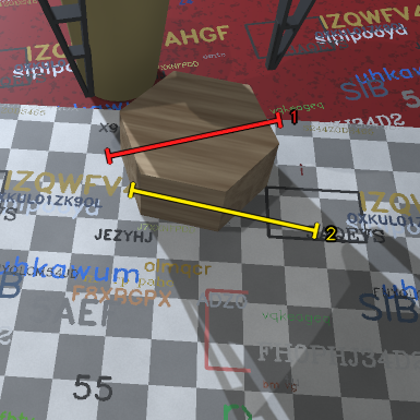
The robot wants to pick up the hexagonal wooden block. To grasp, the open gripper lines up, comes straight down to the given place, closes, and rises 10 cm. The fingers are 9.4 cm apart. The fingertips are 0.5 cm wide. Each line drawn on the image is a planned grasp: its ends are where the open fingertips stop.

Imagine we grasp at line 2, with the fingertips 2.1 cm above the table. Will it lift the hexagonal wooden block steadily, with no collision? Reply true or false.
false
